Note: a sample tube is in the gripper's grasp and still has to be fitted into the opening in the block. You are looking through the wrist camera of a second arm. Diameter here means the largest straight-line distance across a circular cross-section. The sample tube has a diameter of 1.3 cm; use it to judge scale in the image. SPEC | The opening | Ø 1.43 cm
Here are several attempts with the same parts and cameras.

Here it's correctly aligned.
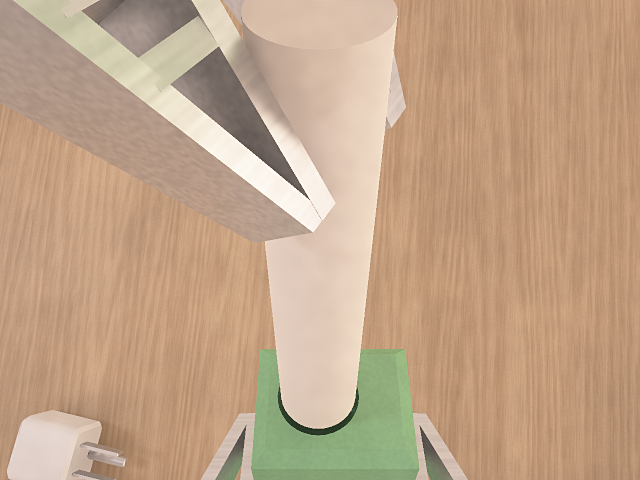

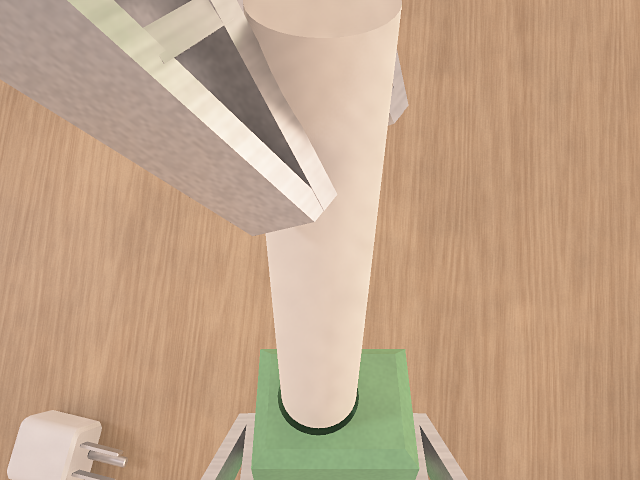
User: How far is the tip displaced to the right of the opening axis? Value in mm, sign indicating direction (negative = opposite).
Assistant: 0.1
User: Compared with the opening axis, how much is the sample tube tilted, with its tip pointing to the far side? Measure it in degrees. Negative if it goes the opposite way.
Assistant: -0.3
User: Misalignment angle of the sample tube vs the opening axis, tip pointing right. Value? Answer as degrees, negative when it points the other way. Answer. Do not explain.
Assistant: -0.2
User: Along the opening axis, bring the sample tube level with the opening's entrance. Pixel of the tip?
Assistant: (318, 397)

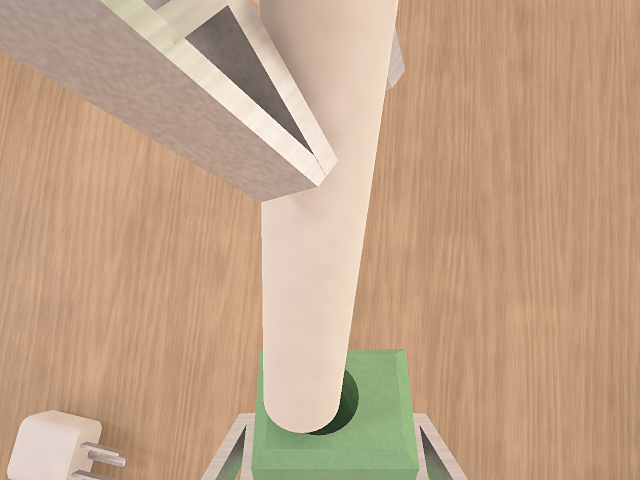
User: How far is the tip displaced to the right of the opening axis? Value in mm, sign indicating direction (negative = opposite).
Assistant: -2.9
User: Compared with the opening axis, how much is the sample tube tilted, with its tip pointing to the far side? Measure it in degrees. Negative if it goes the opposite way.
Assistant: -7.1
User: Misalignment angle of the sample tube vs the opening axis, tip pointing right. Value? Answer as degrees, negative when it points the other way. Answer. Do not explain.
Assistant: -3.4
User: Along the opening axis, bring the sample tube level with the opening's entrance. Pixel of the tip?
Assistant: (301, 405)

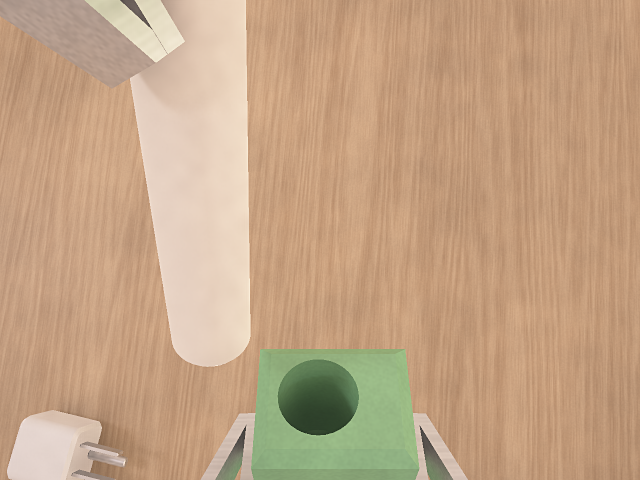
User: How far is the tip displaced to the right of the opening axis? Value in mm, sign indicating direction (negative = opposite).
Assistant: -16.6
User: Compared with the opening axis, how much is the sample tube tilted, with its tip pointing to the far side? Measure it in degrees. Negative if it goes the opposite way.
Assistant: -6.2
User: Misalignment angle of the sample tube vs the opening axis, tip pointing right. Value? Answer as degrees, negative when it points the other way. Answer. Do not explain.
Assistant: -5.2
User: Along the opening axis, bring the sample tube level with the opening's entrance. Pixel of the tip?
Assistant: (219, 368)

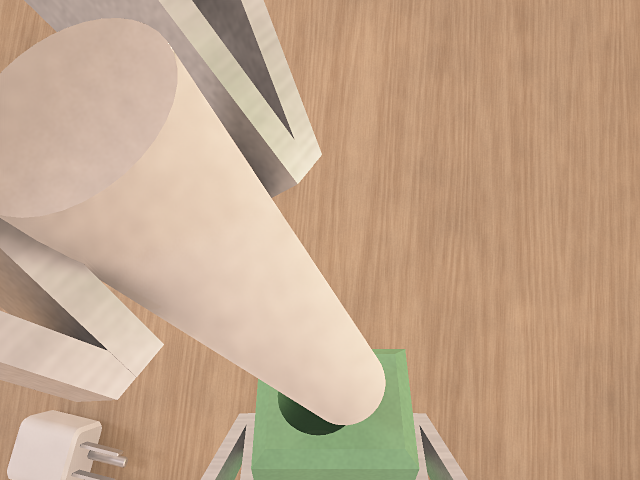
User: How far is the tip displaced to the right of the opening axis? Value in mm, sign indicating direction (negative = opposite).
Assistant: 4.6
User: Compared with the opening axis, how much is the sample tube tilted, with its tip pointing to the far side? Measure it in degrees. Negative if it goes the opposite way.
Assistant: 15.9
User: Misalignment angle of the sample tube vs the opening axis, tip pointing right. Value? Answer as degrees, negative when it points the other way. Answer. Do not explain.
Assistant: 14.0
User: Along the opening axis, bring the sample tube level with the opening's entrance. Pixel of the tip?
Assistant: (344, 409)

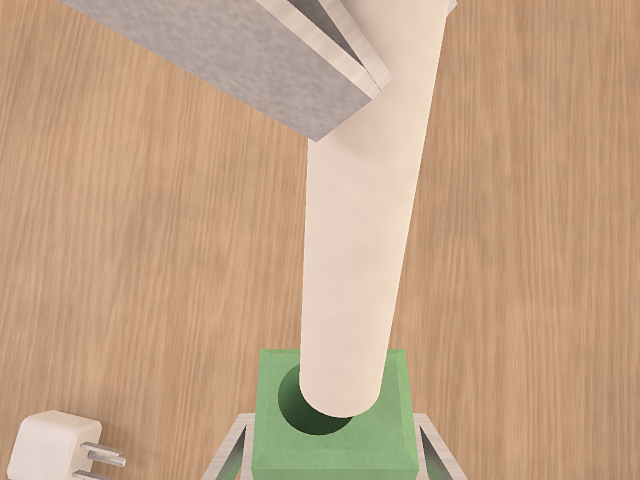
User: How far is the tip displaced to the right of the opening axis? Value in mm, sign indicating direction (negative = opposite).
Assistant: 3.5
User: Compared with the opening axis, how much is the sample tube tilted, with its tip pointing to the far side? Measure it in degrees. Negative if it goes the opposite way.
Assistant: -10.4
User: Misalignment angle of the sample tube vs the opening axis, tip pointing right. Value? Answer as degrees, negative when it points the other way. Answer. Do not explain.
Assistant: -2.0
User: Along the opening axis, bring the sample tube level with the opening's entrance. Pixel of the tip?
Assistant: (338, 409)
